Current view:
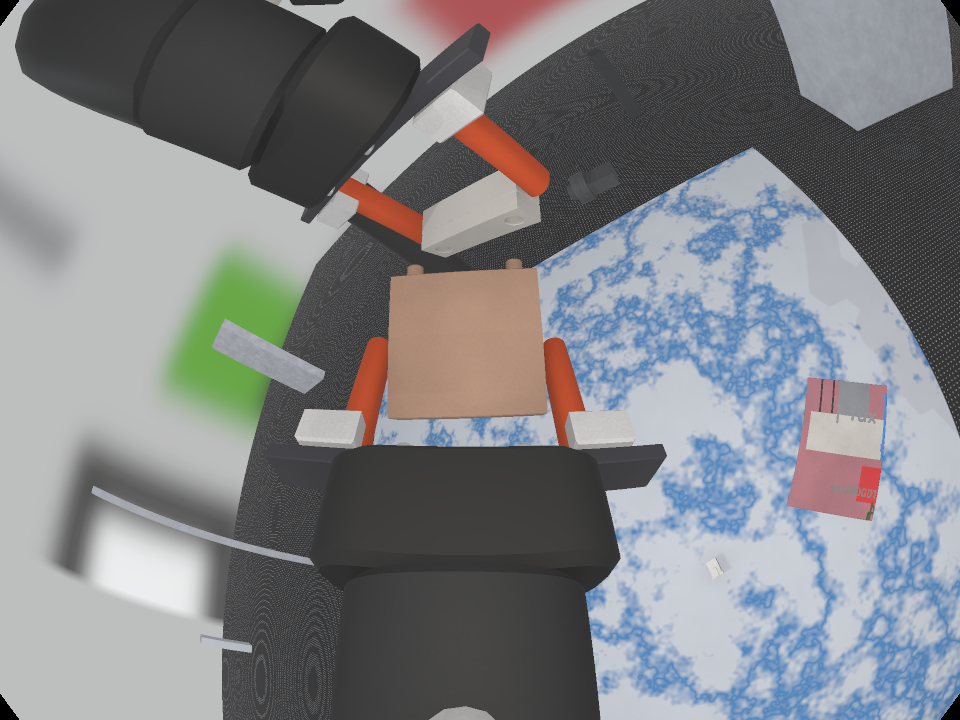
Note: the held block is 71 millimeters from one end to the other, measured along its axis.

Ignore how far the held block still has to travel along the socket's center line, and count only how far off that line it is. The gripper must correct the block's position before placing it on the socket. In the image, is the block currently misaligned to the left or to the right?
To the left

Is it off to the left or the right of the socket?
left

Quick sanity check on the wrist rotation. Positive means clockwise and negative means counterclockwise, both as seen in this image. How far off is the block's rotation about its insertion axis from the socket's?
41°

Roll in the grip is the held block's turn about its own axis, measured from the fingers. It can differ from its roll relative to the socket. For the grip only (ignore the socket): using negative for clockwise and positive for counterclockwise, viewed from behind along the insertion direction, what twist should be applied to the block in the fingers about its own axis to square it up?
-5°

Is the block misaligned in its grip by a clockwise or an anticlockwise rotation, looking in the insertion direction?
Anticlockwise

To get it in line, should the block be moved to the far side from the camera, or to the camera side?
To the camera side, 4 mm.

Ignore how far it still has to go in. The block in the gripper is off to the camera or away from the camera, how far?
Away from the camera, 4 mm.

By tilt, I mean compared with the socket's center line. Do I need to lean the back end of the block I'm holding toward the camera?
No.

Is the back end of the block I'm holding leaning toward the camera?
Yes.
